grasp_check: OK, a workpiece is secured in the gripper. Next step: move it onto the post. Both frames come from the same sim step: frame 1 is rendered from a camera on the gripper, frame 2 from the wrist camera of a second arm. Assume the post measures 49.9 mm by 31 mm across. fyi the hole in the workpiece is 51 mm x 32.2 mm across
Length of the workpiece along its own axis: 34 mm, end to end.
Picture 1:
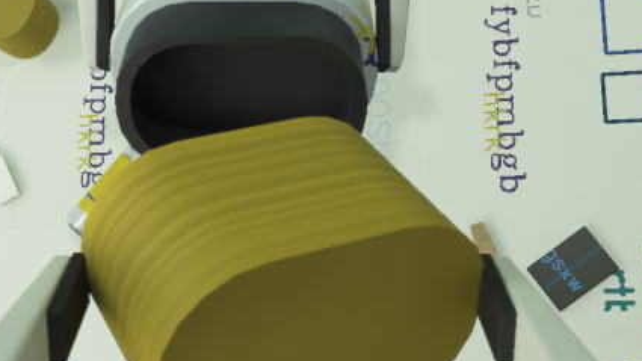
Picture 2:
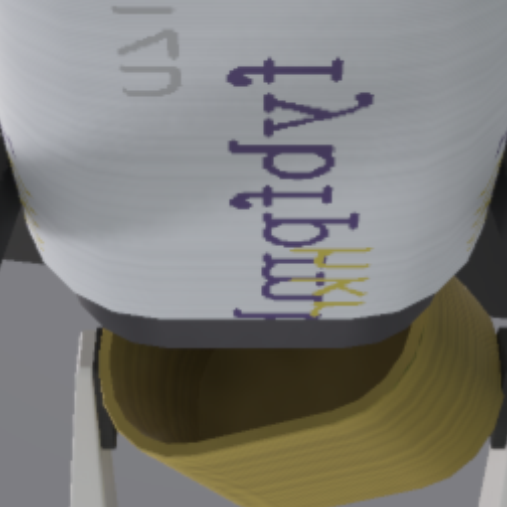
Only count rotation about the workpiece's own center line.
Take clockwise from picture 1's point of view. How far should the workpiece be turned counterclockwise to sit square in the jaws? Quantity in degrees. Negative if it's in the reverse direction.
+4

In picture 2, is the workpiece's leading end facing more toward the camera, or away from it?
toward
